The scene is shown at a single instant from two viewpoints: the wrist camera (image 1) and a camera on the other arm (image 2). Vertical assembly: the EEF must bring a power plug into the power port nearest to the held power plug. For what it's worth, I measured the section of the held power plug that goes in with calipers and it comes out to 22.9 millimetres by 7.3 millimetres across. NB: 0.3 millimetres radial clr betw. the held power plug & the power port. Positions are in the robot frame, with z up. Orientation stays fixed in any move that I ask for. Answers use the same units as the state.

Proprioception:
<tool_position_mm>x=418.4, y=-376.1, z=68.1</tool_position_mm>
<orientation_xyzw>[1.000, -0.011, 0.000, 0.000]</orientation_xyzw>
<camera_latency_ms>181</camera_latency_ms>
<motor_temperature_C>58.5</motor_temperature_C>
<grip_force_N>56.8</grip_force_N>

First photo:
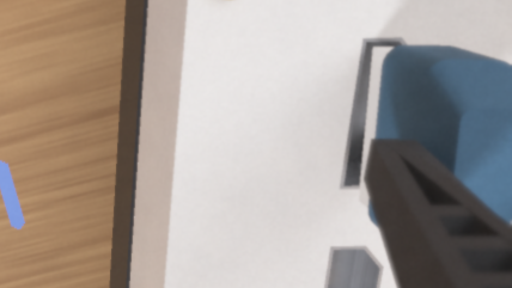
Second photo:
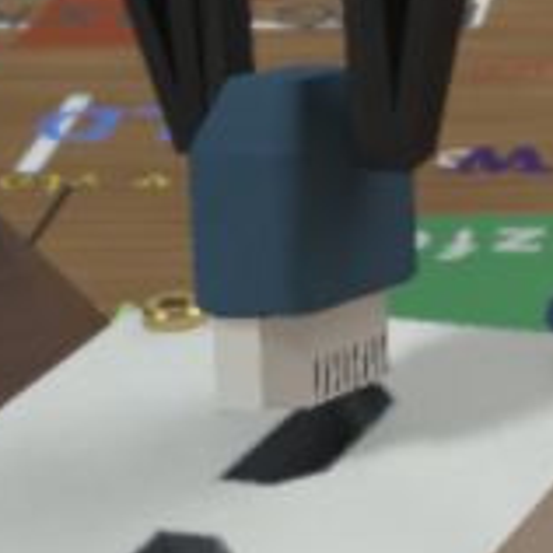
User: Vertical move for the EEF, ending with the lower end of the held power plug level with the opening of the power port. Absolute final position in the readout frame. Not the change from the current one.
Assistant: x=418.4, y=-376.1, z=64.2
